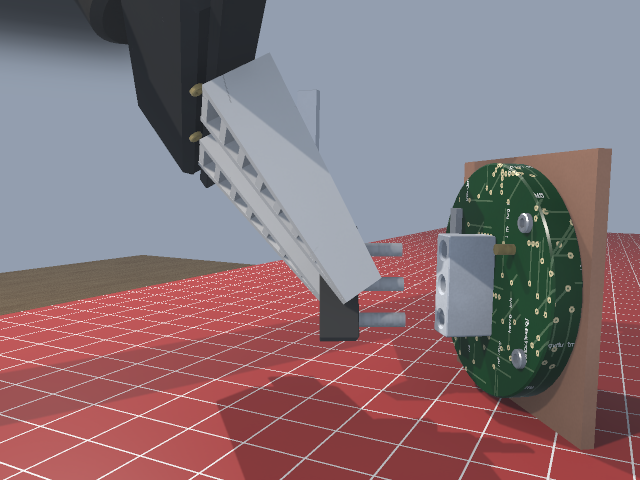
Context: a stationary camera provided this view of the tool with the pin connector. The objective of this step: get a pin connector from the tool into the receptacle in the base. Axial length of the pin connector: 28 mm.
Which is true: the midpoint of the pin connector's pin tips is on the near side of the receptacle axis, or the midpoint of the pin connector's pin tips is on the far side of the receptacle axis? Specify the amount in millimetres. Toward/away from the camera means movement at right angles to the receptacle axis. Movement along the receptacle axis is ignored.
Near side, 3 mm

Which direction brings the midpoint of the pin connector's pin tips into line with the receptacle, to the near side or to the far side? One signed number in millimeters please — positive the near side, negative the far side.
-3

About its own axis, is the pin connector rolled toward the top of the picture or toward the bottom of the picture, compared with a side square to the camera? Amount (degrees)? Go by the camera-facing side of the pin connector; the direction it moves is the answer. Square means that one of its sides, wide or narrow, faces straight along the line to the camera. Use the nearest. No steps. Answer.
Up, 11°

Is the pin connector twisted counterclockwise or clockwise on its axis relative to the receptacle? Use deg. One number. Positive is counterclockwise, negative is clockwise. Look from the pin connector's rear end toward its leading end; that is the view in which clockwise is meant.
21

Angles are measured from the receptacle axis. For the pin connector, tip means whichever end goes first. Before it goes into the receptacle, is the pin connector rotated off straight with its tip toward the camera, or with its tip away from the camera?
It's rotated with its tip toward the camera.

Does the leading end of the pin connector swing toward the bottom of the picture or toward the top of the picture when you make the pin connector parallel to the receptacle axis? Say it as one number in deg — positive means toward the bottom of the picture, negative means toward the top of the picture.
-1
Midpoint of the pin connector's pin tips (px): [403, 284]
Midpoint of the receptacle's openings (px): [441, 284]
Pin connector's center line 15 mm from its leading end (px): [358, 284]
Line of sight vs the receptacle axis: 68°
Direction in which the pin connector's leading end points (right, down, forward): [1.00, 0.00, 0.01]
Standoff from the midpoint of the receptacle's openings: 15 mm
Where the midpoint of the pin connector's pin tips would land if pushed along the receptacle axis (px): [445, 283]
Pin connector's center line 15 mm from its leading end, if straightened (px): [360, 284]
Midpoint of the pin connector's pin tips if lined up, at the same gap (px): [400, 285]
